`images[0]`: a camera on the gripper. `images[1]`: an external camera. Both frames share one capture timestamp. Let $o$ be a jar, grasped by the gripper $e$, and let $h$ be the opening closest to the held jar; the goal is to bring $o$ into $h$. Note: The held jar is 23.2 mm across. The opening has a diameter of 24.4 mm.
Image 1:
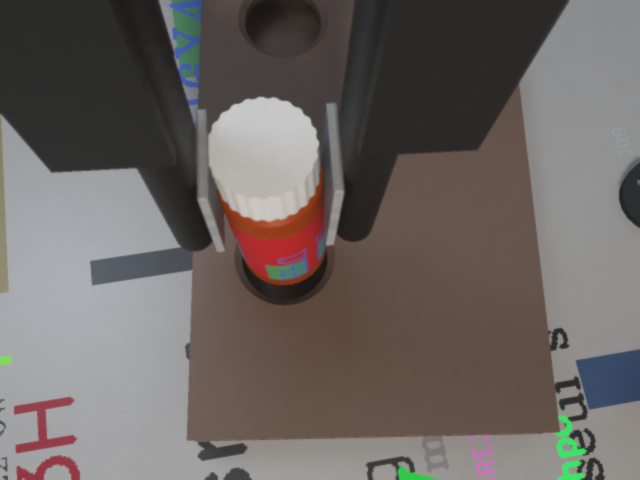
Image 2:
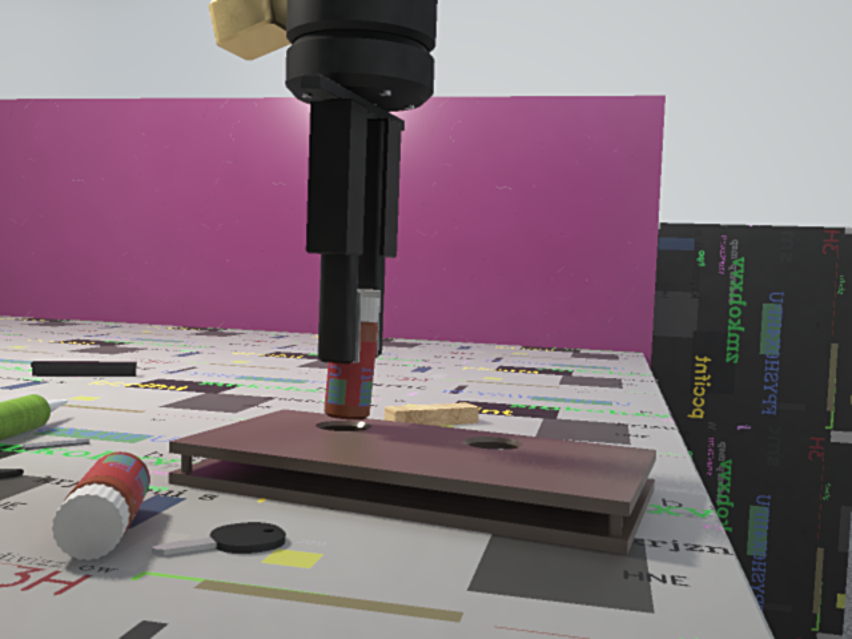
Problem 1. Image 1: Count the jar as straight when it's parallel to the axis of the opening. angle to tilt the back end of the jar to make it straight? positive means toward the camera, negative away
+2°

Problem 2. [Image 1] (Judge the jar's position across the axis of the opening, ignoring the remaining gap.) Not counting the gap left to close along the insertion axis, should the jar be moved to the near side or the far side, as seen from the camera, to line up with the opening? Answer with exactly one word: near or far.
near

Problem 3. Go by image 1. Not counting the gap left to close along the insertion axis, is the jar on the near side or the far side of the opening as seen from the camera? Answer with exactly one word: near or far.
far

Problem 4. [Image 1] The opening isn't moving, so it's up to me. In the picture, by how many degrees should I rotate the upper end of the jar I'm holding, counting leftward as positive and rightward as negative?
-3°

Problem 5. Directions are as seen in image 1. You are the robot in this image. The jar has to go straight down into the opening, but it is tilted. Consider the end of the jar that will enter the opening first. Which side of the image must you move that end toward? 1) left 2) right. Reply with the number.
1
